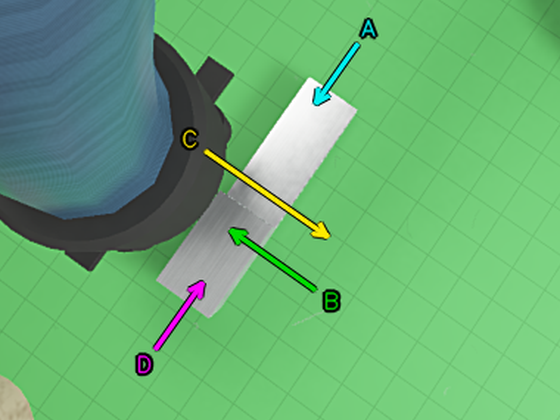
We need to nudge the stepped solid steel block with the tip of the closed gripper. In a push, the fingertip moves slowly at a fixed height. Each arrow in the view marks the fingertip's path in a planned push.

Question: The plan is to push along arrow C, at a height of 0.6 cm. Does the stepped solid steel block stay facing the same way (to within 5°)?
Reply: No.
